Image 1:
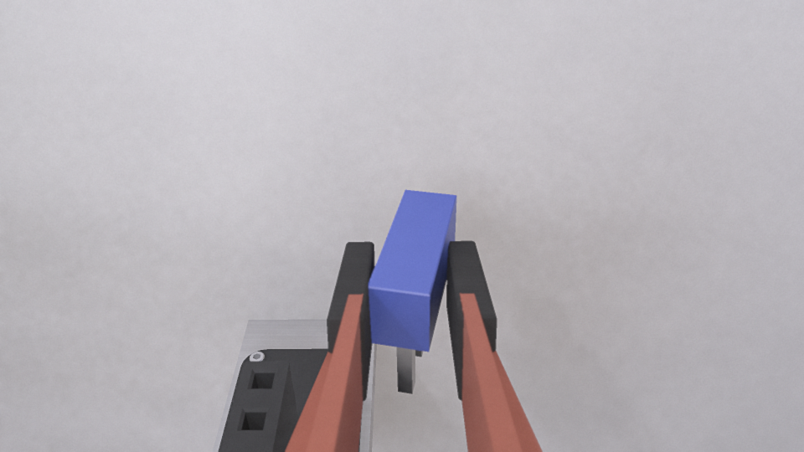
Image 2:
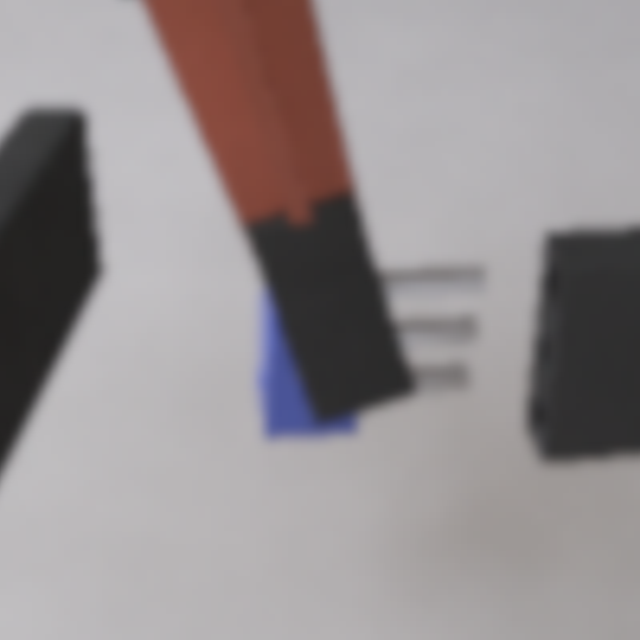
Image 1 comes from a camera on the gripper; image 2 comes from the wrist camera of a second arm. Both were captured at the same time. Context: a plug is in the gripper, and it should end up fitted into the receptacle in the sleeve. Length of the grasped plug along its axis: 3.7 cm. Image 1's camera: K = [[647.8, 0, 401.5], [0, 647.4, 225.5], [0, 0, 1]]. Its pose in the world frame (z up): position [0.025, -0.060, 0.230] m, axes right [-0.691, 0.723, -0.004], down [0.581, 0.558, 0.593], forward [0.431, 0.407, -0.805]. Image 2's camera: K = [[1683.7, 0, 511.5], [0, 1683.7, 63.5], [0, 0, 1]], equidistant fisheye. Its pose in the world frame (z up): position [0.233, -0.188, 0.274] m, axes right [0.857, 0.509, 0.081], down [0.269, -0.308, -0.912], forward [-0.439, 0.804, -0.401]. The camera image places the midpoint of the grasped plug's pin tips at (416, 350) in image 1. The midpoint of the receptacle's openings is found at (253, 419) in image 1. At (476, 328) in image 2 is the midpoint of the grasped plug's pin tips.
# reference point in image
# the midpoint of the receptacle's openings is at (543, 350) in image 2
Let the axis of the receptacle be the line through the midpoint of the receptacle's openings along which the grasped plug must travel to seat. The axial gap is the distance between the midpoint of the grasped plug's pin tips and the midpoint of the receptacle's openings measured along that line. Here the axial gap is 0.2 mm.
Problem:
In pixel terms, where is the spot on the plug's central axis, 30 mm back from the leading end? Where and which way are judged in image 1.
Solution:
(416, 260)
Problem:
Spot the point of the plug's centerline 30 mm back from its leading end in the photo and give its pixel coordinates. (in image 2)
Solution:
(304, 338)
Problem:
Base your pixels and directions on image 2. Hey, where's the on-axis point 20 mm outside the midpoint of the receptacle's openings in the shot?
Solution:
(411, 359)
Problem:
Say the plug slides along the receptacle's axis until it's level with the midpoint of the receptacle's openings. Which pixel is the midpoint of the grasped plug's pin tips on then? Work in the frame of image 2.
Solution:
(476, 328)
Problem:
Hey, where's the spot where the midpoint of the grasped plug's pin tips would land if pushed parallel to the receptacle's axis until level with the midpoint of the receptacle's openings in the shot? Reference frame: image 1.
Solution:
(416, 351)
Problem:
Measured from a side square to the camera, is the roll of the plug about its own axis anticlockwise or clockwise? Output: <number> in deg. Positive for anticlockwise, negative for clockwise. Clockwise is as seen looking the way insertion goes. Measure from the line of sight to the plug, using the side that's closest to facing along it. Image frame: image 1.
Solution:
-11
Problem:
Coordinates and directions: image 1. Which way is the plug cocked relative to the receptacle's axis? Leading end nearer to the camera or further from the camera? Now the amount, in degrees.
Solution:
0 degrees
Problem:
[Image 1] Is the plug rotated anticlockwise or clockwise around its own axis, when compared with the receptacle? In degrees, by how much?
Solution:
clockwise, 12 degrees
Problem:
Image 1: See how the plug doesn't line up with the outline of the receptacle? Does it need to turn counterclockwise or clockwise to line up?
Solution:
counterclockwise
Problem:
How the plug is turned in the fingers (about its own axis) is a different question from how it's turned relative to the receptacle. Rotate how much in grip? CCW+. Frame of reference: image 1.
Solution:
+12°
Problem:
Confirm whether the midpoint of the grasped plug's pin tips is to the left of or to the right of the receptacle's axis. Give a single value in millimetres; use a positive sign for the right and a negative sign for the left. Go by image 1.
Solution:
+41.0
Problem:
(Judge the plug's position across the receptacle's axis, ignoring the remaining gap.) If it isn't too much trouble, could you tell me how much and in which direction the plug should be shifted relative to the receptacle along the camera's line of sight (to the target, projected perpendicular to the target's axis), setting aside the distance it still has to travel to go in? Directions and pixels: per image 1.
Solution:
14.2 mm toward the camera
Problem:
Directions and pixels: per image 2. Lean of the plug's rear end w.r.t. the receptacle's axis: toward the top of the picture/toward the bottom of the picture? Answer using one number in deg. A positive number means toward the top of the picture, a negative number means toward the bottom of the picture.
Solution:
0
